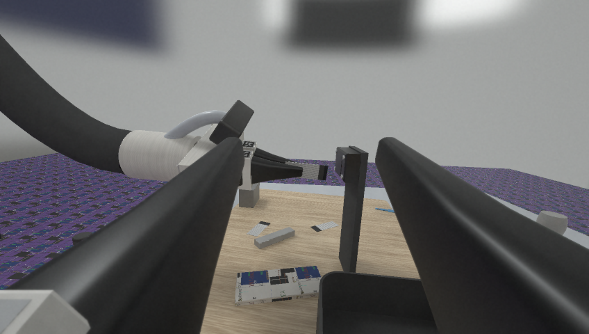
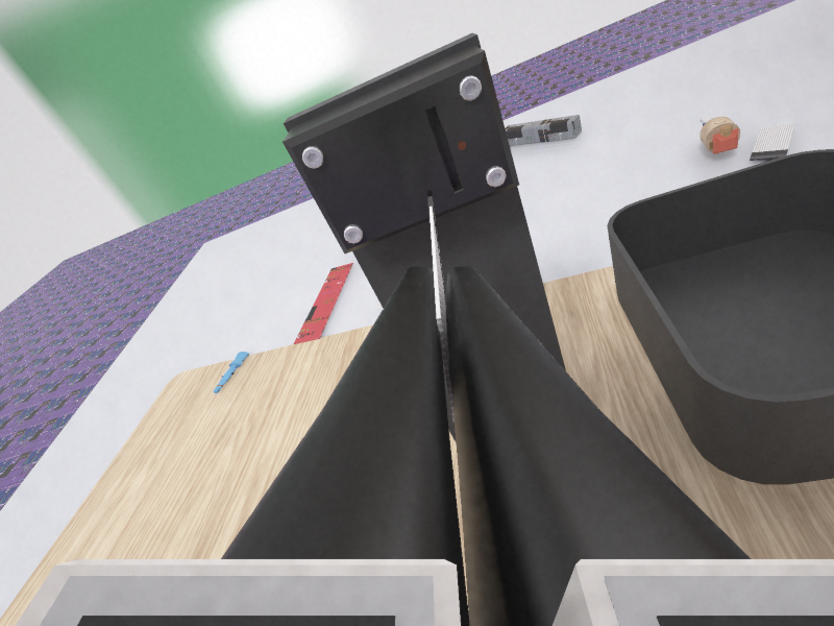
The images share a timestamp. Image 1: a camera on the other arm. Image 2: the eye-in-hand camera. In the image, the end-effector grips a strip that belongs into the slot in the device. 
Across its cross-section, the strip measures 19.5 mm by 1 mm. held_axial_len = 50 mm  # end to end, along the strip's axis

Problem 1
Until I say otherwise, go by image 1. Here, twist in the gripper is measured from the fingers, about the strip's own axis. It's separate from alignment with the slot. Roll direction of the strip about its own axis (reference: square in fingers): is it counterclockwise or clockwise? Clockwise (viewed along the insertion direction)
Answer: counterclockwise
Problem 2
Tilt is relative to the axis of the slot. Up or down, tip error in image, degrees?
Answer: Down 4°
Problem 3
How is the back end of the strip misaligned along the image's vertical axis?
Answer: Tilted up
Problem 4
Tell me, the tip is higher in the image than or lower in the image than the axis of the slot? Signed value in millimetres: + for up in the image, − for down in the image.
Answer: -9
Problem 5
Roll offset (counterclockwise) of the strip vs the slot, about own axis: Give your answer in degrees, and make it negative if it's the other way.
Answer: -13
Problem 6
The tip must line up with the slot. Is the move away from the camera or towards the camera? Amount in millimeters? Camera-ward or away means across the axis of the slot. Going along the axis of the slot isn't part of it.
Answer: towards, 11 mm
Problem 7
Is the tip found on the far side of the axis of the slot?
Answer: yes
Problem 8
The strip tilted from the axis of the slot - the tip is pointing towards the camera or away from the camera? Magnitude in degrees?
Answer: towards, 3°
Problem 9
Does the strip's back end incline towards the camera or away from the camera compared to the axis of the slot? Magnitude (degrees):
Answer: away, 3°
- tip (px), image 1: (326, 173)
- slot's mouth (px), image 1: (341, 165)
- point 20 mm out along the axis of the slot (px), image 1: (324, 165)
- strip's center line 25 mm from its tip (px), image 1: (306, 171)
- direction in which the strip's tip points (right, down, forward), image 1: [1.00, 0.10, 0.00]
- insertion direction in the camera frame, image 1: [1.00, 0.04, 0.05]
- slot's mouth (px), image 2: (445, 152)
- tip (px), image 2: (435, 230)
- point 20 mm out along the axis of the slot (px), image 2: (457, 179)
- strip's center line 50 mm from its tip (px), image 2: (447, 373)
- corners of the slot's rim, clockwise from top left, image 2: (426, 111), (435, 107), (462, 189), (454, 192)
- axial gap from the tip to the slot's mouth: 14 mm
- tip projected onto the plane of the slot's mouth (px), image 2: (429, 207)
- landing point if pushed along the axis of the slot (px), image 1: (338, 173)
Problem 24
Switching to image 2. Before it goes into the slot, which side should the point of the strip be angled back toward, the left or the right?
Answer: It should be angled back toward the left.
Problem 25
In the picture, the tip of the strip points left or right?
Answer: right
